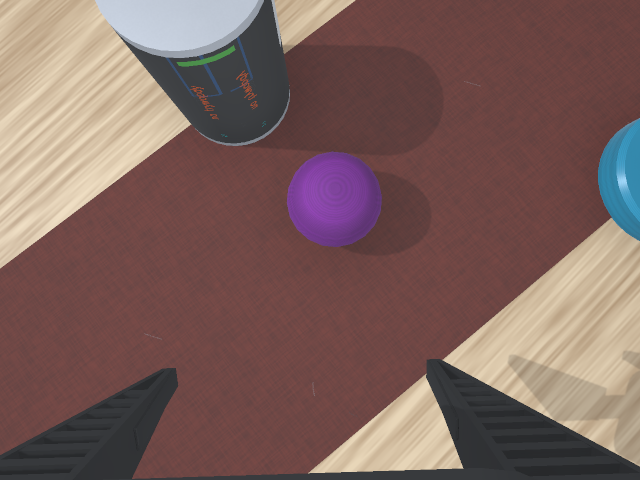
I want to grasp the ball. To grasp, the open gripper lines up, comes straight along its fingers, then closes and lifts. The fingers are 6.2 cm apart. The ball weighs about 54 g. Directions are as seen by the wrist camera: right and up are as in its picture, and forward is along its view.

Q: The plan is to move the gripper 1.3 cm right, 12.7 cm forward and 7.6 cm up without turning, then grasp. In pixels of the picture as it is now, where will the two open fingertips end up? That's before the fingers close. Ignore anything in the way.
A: [279, 165] and [389, 161]

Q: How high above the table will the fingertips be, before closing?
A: 4.2 cm

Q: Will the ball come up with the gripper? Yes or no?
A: No

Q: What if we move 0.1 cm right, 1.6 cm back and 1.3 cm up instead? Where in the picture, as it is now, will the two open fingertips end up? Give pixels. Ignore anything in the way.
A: [155, 340] and [451, 329]

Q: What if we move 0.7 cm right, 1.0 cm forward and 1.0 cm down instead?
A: [216, 401] and [442, 394]

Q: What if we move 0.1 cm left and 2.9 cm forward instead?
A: [207, 346] and [400, 339]
